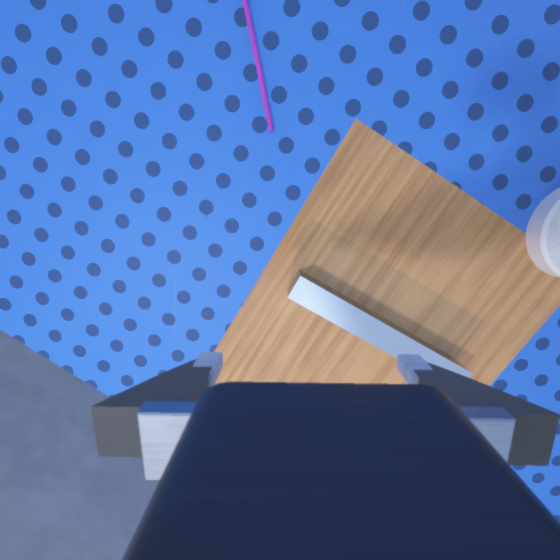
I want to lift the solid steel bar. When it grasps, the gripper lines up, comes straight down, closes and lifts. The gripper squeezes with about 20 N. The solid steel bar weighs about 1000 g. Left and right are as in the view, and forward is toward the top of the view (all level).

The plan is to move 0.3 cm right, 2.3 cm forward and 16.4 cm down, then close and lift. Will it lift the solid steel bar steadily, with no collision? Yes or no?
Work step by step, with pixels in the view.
Open fingertips: [260, 256] and [341, 257]
Their height above the table: 0.5 cm
Way in: clear.
Between the pads: nothing. They close 1.1 cm to the side of it.
Answer: No
